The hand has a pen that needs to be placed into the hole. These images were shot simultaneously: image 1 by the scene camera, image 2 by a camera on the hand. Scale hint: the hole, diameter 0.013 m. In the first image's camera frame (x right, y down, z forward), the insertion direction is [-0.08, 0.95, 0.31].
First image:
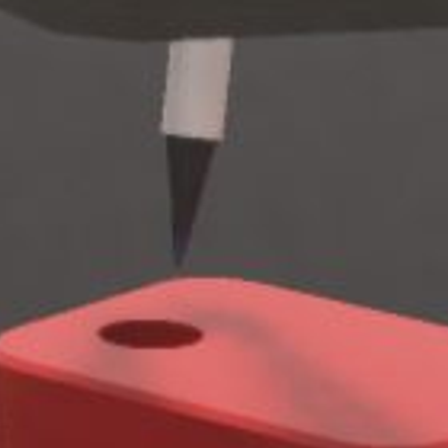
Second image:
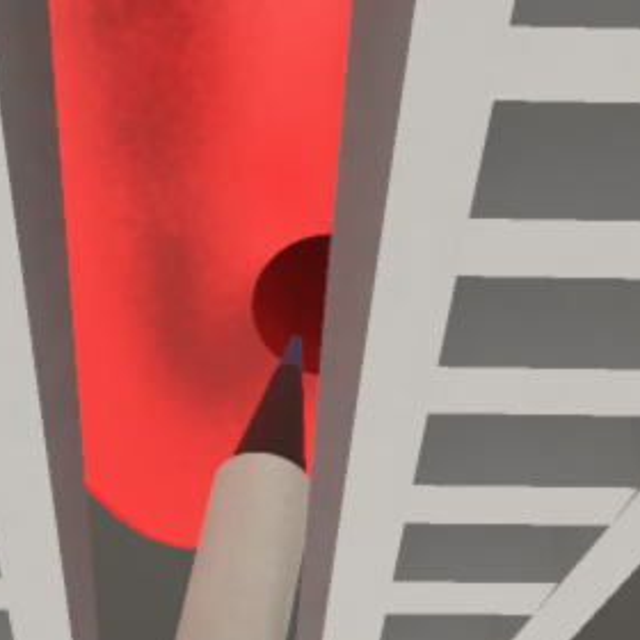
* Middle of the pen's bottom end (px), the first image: (177, 267)
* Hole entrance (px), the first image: (150, 334)
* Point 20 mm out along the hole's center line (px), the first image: (154, 176)
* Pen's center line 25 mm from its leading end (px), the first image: (199, 62)
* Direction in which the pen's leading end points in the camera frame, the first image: [-0.12, 0.99, 0.09]
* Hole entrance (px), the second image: (331, 307)
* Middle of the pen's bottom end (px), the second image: (296, 339)
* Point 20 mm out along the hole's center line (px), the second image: (328, 446)
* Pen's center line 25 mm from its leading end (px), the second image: (243, 582)
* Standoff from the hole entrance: 9.2 mm
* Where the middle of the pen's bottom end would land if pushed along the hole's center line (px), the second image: (299, 278)
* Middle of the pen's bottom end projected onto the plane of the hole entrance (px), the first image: (176, 339)
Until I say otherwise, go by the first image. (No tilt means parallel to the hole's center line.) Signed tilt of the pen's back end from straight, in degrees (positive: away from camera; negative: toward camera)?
+12.2°
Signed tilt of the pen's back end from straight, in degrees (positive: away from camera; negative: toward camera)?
+12.2°
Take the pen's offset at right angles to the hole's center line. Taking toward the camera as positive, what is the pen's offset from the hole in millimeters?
1.9 mm
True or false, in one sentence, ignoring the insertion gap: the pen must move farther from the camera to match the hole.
True, it must move farther from the camera.
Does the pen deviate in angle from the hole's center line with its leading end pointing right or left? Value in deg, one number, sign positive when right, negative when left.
-4.8
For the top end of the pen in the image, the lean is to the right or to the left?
right
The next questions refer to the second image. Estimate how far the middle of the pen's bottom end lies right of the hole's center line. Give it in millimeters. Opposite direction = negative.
-2.7
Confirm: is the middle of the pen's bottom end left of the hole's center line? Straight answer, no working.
Yes
